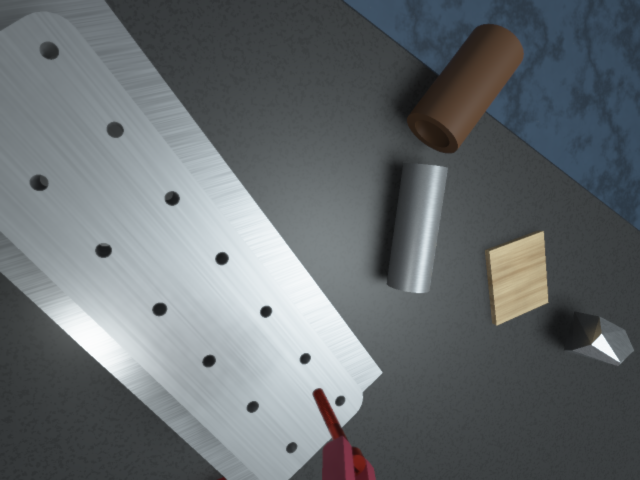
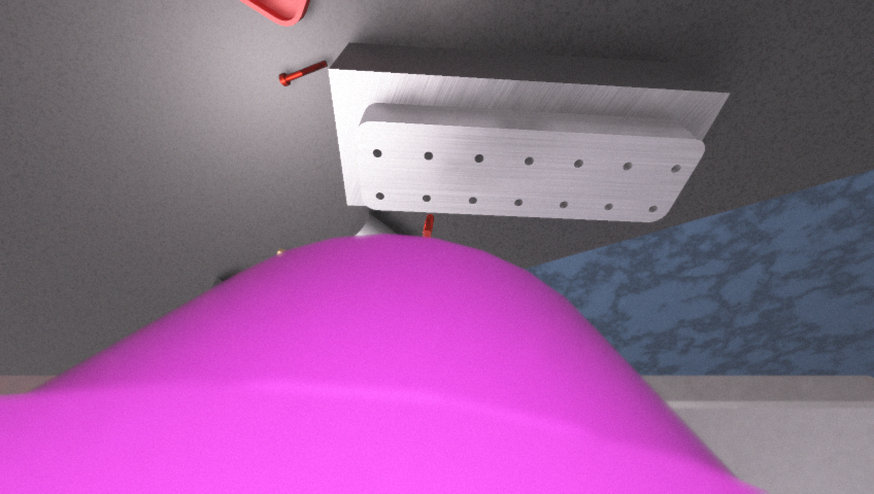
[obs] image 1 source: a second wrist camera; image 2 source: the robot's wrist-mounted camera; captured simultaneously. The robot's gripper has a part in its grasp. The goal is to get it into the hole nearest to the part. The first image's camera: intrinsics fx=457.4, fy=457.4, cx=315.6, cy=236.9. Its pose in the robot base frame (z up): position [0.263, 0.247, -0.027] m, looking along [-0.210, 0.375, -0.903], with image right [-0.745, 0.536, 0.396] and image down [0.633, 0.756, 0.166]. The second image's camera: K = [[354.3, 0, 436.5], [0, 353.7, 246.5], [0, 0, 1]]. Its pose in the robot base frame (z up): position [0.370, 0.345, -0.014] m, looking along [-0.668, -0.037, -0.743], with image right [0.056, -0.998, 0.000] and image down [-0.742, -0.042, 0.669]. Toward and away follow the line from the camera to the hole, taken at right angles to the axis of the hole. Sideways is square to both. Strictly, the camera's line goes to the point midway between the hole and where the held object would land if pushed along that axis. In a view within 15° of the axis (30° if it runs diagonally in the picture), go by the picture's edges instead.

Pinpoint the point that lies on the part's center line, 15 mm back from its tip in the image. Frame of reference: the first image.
[332, 424]
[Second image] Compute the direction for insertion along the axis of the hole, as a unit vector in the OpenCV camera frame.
[0.00, -0.67, 0.74]
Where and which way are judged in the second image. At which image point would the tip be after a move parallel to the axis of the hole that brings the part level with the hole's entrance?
[430, 191]
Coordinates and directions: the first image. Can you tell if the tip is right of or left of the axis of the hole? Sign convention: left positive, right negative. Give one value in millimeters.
+4.5
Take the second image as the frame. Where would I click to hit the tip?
[430, 217]
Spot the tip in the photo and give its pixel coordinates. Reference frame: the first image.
[317, 392]
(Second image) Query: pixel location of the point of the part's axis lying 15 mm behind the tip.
[427, 232]
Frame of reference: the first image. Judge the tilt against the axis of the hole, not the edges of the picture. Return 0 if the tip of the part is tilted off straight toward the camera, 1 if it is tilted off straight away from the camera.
0
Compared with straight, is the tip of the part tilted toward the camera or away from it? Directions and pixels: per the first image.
The tip is tilted 4° toward the camera.
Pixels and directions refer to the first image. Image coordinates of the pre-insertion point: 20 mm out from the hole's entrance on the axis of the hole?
[327, 382]
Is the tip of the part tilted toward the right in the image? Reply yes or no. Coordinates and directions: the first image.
yes
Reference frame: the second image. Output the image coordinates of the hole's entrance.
[426, 198]
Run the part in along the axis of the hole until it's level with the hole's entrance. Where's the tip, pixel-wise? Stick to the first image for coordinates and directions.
[292, 363]
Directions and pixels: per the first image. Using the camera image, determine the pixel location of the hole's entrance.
[305, 358]
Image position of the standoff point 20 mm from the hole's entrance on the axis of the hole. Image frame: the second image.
[425, 220]
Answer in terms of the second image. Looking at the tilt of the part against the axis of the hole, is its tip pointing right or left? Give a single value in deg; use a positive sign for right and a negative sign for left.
+4
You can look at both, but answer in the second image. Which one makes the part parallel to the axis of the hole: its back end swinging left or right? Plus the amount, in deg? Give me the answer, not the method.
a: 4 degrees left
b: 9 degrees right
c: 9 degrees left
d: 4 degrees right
d
